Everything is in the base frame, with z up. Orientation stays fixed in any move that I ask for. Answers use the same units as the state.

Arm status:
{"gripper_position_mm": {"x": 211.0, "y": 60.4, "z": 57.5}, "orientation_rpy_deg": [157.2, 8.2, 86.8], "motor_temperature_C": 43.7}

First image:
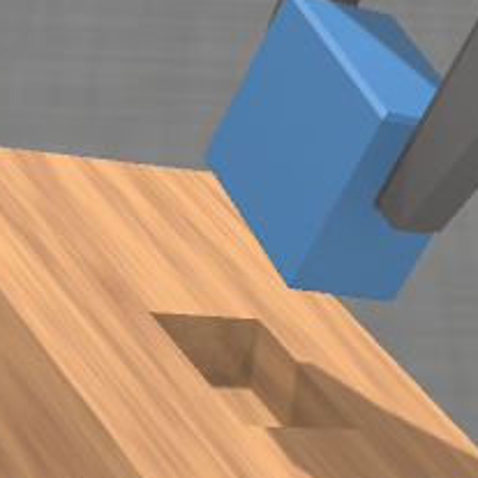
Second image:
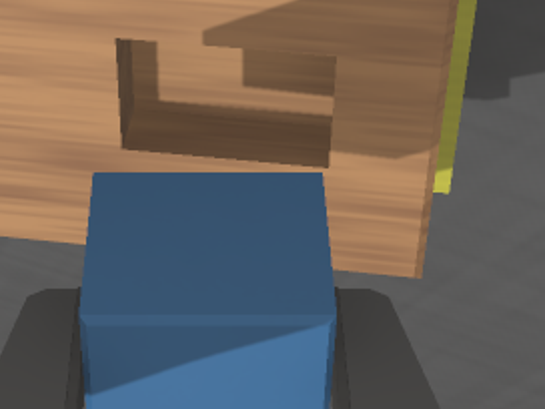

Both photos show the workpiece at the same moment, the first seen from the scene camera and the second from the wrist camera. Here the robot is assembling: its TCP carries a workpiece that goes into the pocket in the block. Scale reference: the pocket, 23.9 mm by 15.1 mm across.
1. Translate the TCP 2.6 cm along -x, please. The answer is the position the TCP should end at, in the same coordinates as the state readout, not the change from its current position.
{"x": 185.0, "y": 60.4, "z": 57.5}

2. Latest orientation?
[157.2, 8.2, 86.8]
